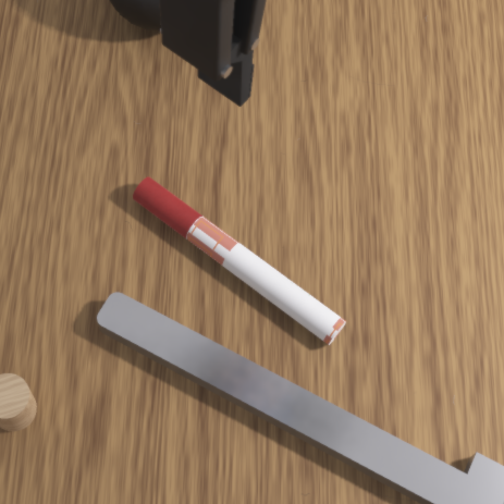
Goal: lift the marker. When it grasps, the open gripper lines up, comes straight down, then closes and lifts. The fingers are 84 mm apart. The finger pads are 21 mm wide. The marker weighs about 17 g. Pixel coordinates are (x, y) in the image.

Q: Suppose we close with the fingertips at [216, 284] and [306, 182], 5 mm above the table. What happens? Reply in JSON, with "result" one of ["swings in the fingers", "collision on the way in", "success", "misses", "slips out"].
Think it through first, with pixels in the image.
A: Way in: clear.
The fingers overlap it by 11 mm from their tips.
Width at the pads: 15 mm
Once gripped, the pads press on it head-on.
Weight: about 17 g
Center of mass: [235, 258], 1 mm horizontally from the middle of where it's gripped
The pads can hold that.
Answer: {"result": "success"}
